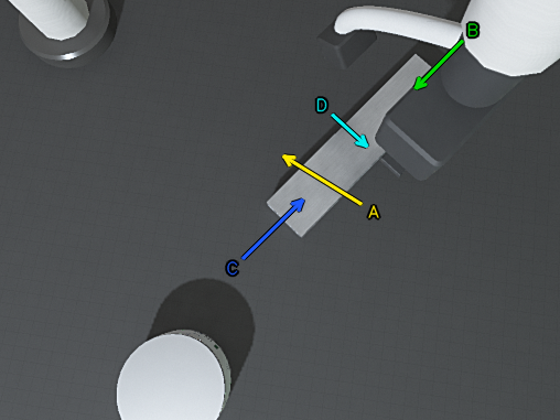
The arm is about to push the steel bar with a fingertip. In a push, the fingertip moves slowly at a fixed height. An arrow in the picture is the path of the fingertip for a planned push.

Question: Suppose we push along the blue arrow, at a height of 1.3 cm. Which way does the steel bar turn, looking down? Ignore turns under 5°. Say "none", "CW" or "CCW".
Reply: none
